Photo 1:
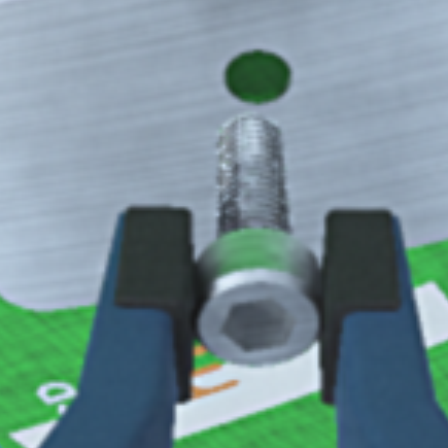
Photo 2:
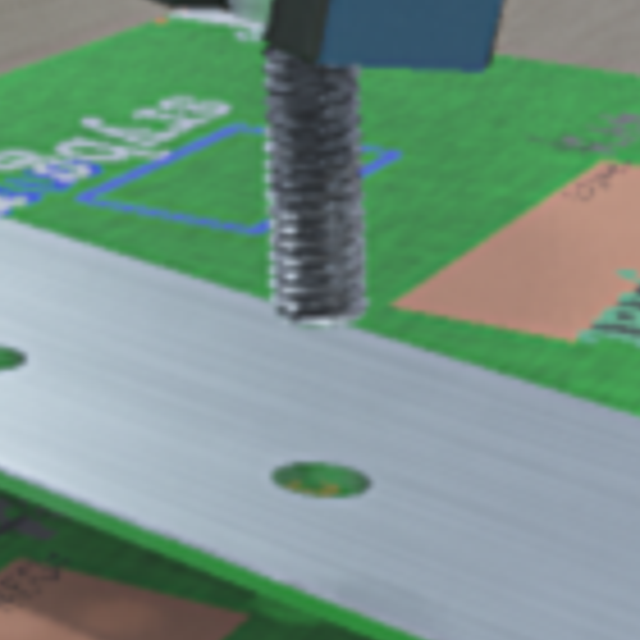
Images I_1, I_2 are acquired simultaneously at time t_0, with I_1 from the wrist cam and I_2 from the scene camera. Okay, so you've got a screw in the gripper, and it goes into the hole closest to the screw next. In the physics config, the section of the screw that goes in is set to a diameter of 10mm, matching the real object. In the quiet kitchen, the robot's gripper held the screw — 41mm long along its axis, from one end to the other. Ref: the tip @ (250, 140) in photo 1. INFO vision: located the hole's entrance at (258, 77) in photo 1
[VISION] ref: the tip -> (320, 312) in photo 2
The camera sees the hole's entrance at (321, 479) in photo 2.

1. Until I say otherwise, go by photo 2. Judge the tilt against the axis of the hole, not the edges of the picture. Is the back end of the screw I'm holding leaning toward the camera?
Yes.

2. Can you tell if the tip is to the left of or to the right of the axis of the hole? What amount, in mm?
Left, 2.0 mm

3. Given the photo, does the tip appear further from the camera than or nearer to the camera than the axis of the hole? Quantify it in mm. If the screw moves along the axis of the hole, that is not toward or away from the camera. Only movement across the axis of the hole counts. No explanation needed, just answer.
Nearer, 3.1 mm

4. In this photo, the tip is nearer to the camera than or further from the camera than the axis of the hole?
Nearer

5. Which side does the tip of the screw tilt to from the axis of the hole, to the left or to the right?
Right
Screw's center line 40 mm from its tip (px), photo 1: (258, 322)
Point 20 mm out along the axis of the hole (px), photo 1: (258, 159)
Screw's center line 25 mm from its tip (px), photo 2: (311, 73)
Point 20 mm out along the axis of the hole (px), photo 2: (340, 301)
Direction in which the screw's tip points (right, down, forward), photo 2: [0.09, 0.86, 0.50]
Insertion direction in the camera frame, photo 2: [-0.05, 0.89, 0.46]
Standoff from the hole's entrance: 19.5 mm
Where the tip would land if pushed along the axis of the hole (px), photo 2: (301, 488)
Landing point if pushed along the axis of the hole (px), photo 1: (250, 60)

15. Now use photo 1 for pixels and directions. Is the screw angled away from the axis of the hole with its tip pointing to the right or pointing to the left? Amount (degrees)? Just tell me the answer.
Left, 1°
